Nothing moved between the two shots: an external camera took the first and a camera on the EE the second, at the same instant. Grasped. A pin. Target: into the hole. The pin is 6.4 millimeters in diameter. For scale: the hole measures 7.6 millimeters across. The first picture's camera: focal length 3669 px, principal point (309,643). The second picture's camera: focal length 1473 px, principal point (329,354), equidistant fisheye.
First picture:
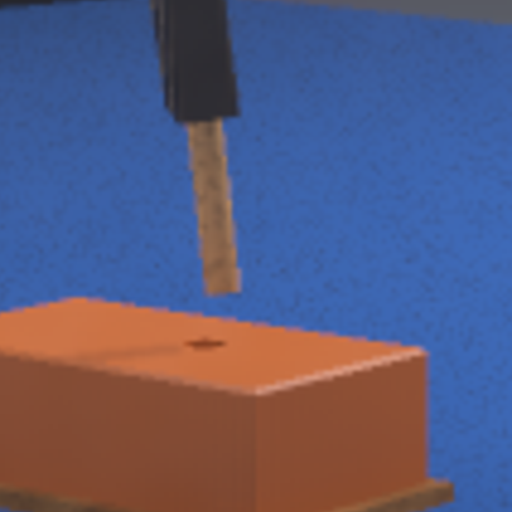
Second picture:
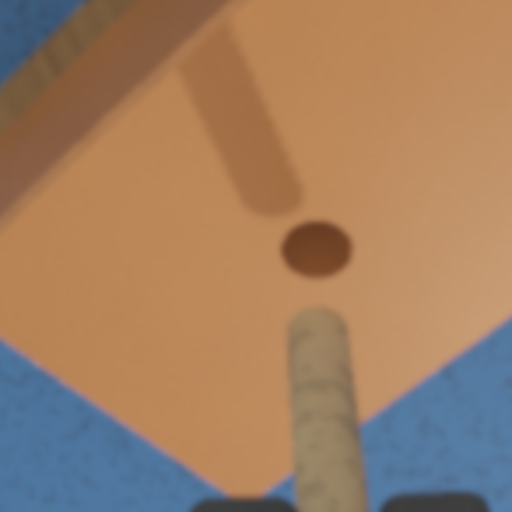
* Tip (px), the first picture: (222,291)
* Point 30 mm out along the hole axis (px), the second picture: (319,449)
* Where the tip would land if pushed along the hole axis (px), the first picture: (223,343)
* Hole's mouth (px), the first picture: (204,343)
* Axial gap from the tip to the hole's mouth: 9 mm
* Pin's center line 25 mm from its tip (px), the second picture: (331,492)
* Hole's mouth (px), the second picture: (317,250)
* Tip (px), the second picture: (317,332)
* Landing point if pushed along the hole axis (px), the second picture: (316,276)

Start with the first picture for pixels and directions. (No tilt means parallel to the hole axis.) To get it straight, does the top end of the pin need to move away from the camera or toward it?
Toward

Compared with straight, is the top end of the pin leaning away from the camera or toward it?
Away

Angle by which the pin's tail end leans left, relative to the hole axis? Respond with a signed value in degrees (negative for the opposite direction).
6

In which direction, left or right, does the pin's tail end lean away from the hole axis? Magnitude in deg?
Left, 6°
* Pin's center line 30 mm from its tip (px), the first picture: (204,125)

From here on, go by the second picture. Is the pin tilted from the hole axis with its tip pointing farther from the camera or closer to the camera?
Farther

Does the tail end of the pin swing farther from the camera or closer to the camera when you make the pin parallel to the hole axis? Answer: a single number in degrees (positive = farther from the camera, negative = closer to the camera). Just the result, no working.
5

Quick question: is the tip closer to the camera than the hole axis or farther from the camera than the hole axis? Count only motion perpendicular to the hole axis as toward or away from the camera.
Farther

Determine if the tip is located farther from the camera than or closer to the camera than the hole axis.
Farther
